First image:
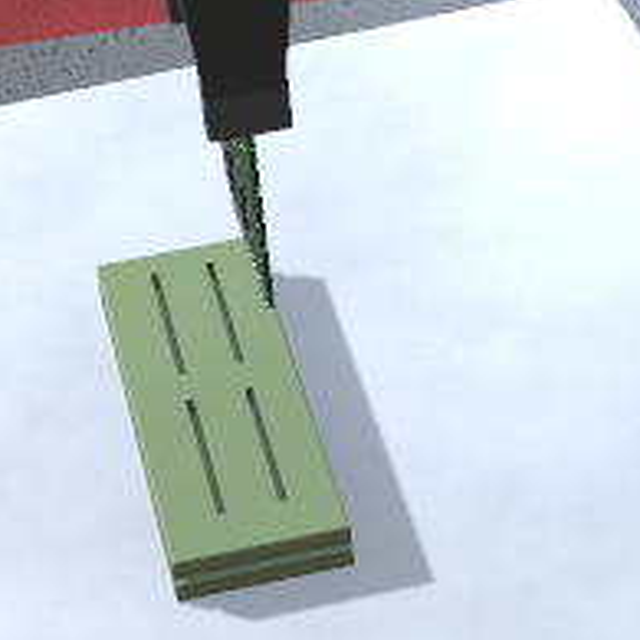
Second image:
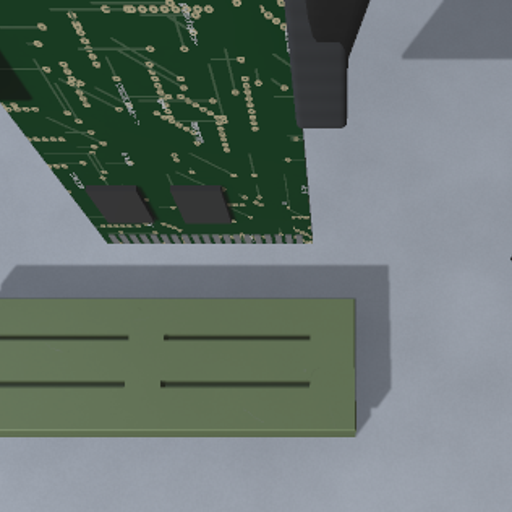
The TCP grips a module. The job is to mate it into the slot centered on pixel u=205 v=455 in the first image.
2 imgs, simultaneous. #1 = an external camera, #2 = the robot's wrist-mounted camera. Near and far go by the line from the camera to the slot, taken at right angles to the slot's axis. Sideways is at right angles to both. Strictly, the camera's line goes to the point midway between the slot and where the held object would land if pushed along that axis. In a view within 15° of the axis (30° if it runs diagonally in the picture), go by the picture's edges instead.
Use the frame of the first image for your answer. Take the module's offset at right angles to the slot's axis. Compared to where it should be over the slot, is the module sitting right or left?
right
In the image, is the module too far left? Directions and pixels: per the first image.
No
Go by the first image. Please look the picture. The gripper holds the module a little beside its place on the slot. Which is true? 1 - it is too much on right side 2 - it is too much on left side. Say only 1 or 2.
1
